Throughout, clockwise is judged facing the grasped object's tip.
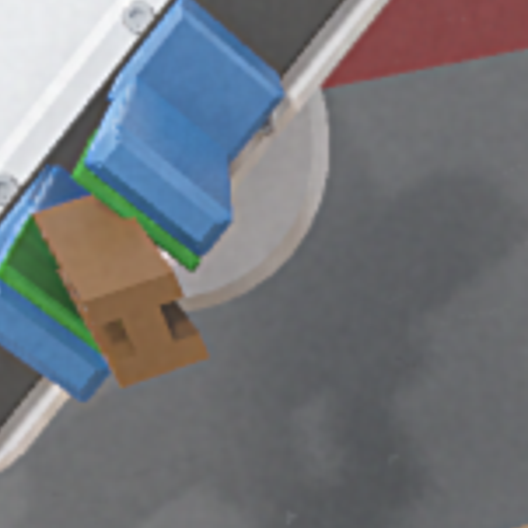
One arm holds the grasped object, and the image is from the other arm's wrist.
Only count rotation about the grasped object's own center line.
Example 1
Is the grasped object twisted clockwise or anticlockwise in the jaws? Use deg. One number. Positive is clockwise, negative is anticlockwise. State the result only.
32

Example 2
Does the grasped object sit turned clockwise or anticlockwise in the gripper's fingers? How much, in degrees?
Clockwise, 32°

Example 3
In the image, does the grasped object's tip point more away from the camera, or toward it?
Toward
